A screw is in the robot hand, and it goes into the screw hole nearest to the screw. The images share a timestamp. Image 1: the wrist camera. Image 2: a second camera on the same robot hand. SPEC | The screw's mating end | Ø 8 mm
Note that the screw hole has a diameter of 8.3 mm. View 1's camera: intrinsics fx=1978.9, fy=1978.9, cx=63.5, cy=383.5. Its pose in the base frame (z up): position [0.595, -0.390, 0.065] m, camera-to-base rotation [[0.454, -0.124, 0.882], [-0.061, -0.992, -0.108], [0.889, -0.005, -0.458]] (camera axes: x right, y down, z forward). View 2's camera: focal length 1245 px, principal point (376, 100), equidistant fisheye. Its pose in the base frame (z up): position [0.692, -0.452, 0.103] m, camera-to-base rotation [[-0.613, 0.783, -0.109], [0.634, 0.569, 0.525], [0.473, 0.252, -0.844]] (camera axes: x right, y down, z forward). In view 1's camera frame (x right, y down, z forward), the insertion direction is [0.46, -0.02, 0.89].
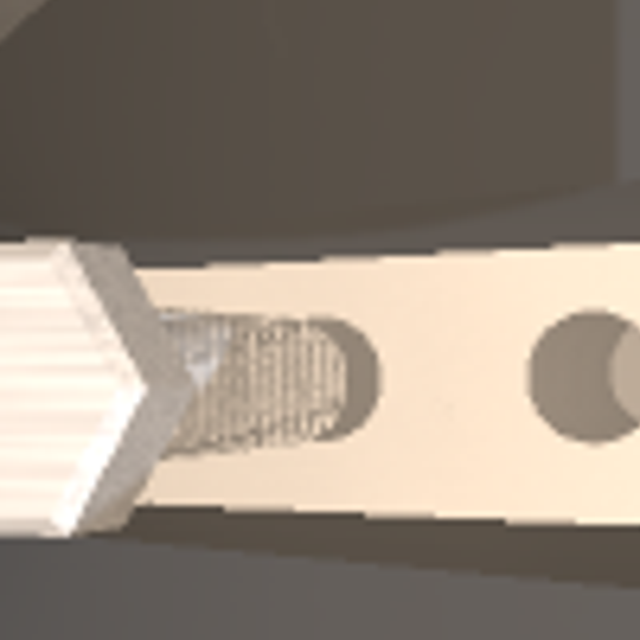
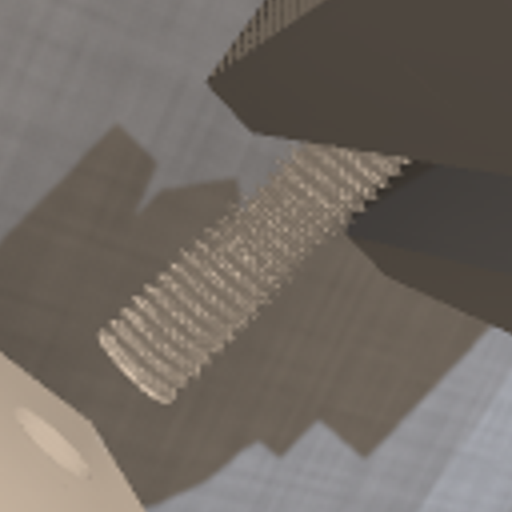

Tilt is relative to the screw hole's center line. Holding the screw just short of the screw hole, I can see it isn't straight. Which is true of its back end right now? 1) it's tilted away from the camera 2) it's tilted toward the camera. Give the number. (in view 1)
2
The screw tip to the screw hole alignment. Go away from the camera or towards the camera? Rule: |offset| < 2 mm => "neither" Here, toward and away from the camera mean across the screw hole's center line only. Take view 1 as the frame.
neither
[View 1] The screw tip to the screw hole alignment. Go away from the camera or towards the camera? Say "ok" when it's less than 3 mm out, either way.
ok
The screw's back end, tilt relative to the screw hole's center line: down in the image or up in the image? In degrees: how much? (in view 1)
0 degrees
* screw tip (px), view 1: (288, 380)
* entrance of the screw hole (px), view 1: (321, 379)
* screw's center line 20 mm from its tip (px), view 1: (172, 383)
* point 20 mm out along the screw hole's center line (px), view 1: (201, 384)
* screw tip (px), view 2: (131, 370)
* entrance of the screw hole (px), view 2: (53, 443)
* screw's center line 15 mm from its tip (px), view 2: (269, 233)
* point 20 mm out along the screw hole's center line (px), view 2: (227, 258)
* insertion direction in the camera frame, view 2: [-0.68, 0.72, -0.16]
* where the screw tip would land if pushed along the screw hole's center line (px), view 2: (57, 449)
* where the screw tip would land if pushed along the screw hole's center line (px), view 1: (335, 378)
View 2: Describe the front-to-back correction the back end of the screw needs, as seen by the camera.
Leaning away from the camera
